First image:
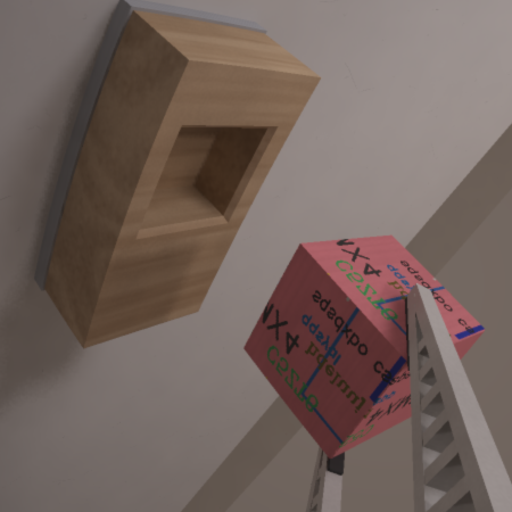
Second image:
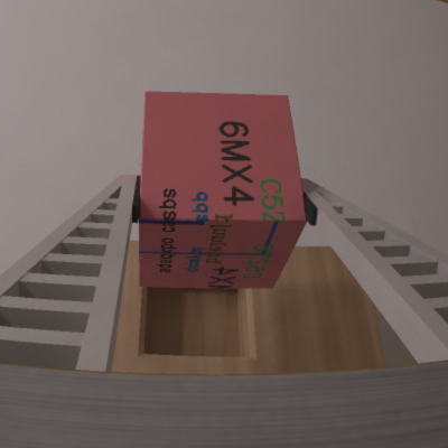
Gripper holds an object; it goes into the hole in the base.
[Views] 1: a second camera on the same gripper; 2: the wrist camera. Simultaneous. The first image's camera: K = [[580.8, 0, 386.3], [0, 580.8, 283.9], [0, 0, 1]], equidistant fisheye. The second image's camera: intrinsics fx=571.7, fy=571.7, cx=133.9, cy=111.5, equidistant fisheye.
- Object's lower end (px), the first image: [318, 289]
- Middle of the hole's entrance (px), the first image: [207, 180]
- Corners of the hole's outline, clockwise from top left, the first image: [184, 131], [271, 131], [226, 219], [142, 233]
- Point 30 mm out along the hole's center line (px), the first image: [265, 240]
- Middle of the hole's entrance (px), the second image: [197, 307]
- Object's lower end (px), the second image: [205, 229]
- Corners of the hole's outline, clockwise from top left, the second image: [148, 262], [245, 266], [250, 354], [144, 351]
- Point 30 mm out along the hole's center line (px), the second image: [207, 265]
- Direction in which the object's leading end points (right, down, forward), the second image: [0.01, 0.64, 0.77]
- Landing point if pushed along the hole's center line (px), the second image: [188, 314]
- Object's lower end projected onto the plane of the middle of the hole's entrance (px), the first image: [204, 172]

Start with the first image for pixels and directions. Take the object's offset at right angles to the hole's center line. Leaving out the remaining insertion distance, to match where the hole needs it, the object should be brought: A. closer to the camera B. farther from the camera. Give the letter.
B

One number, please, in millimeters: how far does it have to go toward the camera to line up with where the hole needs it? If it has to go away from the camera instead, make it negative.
-4.4 mm

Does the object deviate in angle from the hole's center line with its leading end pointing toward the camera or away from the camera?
Away

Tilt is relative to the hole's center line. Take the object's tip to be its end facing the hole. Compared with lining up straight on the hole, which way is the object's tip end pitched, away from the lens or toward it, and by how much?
Away from the lens, 7°

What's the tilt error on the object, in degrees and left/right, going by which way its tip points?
3° right
